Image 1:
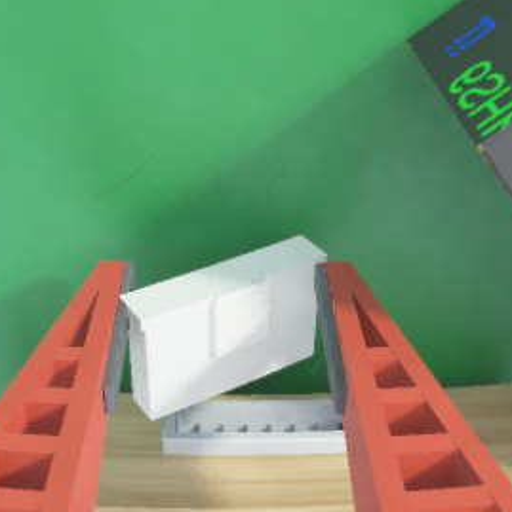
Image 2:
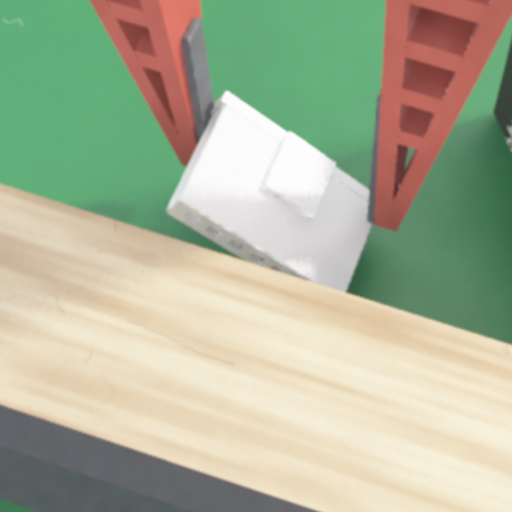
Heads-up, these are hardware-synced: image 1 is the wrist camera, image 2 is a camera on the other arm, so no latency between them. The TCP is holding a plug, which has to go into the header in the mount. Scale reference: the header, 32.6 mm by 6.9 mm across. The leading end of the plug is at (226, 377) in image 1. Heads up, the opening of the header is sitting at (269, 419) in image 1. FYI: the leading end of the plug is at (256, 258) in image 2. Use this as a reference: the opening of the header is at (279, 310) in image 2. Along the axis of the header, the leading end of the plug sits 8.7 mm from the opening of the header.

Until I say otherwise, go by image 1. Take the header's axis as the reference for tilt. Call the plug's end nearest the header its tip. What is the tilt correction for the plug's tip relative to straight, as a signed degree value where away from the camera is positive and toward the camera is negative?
-2°

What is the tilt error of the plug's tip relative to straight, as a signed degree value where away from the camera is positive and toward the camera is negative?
+2°

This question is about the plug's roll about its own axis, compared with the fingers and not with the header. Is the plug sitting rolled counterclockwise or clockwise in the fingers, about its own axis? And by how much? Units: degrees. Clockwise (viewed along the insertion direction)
Counterclockwise, 32°

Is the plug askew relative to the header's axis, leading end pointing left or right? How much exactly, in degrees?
0°

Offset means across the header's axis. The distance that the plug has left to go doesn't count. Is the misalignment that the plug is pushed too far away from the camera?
Yes

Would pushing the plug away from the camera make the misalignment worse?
Yes

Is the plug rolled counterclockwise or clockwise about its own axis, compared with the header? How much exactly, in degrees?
Counterclockwise, 32°
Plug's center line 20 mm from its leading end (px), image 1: (226, 283)
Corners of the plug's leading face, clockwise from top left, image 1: (132, 397), (292, 335), (314, 355), (151, 422)
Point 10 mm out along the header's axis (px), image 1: (271, 376)
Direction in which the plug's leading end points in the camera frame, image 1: [0.00, 0.93, 0.36]
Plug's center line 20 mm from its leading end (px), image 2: (297, 163)
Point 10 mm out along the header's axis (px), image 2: (300, 260)
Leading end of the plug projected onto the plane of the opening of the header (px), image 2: (237, 300)
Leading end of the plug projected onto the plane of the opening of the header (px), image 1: (226, 414)

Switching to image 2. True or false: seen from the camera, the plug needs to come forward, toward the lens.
True

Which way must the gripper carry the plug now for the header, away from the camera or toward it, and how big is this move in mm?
Toward the camera, 3.1 mm.
